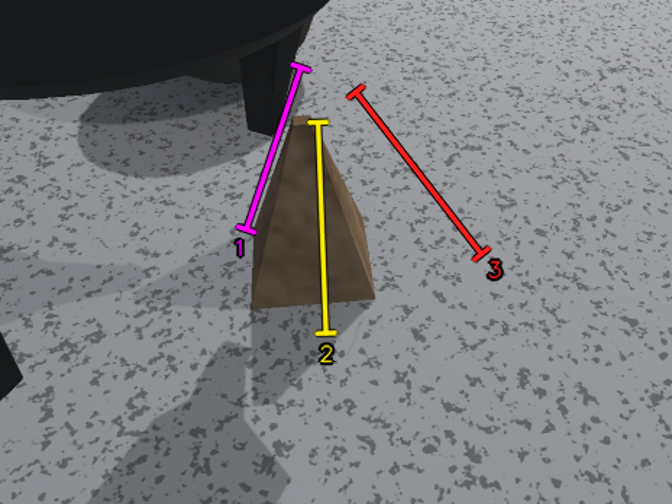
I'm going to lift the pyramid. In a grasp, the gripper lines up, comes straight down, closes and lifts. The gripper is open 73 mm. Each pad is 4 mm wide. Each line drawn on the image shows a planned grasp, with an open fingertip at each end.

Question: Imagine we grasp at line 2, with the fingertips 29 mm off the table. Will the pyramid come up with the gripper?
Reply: Yes
